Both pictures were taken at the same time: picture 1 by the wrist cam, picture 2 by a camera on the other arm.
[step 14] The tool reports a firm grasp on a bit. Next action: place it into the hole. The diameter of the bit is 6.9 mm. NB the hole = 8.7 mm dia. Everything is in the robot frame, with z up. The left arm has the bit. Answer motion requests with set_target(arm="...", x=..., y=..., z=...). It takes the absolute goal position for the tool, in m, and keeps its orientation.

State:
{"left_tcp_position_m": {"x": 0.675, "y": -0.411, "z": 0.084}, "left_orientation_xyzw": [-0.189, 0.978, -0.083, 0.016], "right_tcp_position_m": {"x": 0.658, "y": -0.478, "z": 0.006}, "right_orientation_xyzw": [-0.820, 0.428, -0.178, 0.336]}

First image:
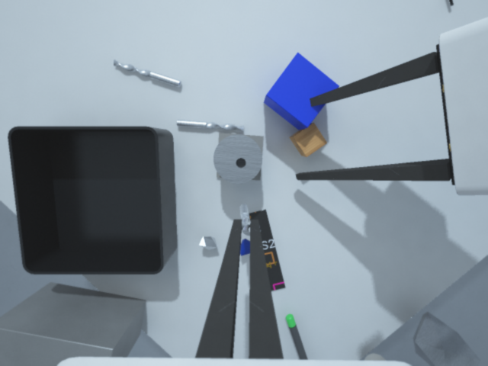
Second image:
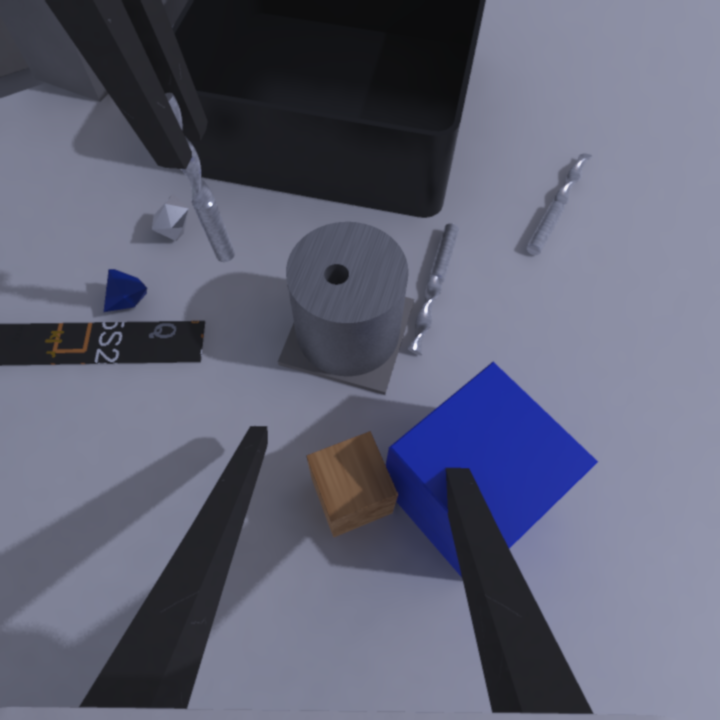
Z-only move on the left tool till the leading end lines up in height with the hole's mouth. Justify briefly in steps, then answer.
Now at {"x": 0.675, "y": -0.411, "z": 0.084}
Move by {"x": 0.000, "y": 0.000, "z": -0.002}
x: 0.675 + 0.000 = 0.675
y: -0.411 + 0.000 = -0.411
z: 0.084 - 0.002 = 0.082
Answer: set_target(arm="left", x=0.675, y=-0.411, z=0.082)
